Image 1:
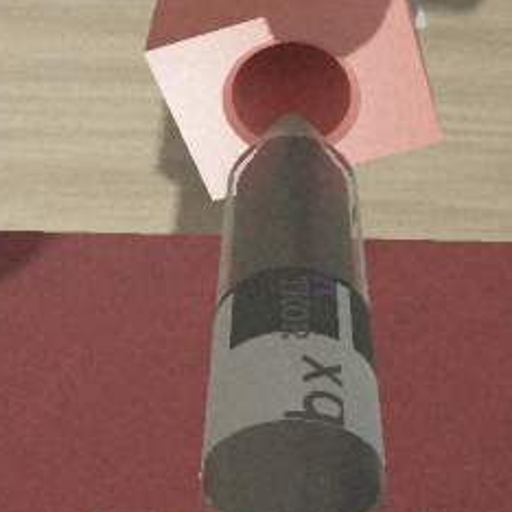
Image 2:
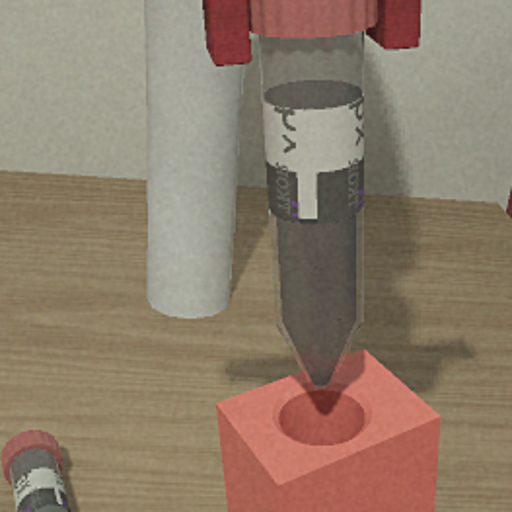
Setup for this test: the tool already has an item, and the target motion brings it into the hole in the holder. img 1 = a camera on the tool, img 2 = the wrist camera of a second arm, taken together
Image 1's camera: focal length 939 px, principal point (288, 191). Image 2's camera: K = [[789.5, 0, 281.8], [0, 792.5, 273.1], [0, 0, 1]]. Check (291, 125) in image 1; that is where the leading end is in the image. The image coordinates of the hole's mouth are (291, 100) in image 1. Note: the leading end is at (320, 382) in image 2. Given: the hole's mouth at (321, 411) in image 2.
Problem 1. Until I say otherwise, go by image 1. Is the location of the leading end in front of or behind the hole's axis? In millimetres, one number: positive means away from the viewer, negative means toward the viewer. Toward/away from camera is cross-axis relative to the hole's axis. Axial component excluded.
-0.5
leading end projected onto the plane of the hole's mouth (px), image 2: (321, 410)
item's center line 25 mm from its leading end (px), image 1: (291, 198)
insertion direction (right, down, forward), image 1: [0.00, -0.60, 0.80]
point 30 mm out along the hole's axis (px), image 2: (319, 329)
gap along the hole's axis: 10.8 mm
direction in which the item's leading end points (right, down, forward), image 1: [0.00, -0.60, 0.80]
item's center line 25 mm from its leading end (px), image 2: (318, 311)
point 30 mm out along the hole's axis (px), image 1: (291, 182)

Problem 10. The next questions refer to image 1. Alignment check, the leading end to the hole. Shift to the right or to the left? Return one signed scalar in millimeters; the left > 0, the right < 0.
0.0

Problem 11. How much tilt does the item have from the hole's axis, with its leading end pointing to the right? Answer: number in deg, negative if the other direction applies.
0
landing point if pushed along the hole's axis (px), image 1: (291, 98)
